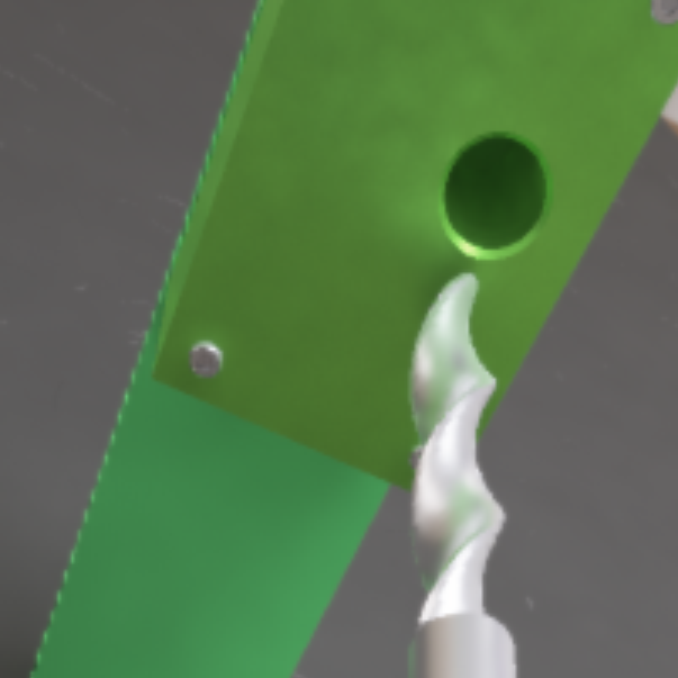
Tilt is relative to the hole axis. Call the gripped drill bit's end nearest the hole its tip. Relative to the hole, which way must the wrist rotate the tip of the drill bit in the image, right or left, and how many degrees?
Left, 3 degrees
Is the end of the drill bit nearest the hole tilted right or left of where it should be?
right
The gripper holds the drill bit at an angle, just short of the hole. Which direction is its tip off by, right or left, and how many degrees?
Right, 3 degrees
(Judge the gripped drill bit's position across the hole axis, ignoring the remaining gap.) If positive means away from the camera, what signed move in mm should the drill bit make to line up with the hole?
-9.9 mm
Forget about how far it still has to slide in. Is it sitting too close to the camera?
No
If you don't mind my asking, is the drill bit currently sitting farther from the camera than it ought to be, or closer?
farther
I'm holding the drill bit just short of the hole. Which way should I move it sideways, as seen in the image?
Right.
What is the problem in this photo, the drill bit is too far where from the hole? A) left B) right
A
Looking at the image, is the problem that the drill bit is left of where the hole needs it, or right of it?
It's left of it.
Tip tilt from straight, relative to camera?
4° toward the camera.
